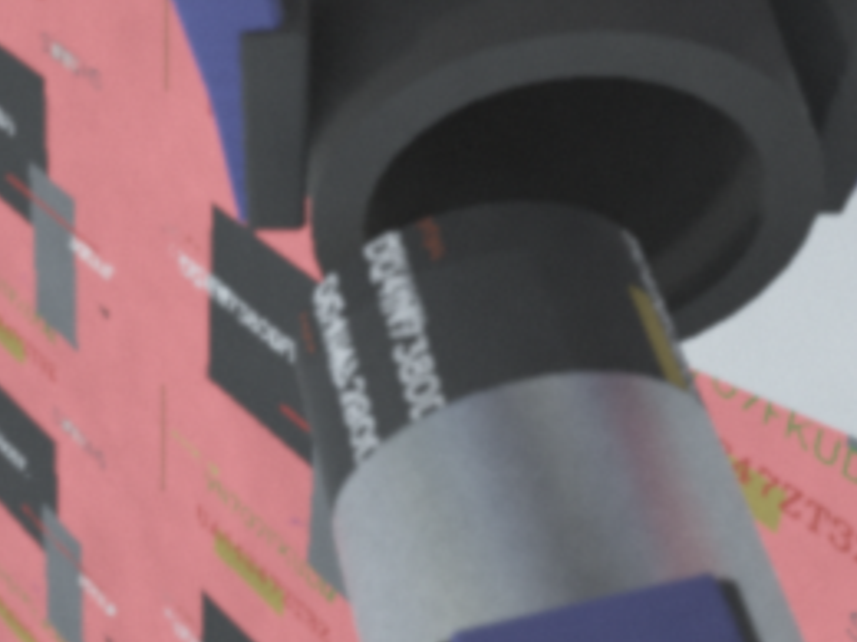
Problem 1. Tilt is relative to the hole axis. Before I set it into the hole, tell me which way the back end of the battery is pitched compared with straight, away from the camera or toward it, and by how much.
Away from the camera by 4°
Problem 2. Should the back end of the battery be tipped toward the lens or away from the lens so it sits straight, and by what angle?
Toward the lens, 4°
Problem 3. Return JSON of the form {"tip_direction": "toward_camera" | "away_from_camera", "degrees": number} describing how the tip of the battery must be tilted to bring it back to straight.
{"tip_direction": "away_from_camera", "degrees": 4}
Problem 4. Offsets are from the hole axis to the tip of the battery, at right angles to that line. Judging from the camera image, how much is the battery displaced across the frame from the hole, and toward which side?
9.7 mm toward the left
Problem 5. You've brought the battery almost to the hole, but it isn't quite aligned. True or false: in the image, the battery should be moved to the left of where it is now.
False
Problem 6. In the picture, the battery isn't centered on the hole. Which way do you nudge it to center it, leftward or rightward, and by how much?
Rightward, 9.7 mm
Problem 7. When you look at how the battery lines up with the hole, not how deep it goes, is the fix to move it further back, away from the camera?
No
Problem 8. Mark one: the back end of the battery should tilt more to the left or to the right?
left
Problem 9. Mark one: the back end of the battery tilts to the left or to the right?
right
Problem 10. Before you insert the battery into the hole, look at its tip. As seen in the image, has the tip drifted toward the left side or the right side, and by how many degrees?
The left side, 8 degrees
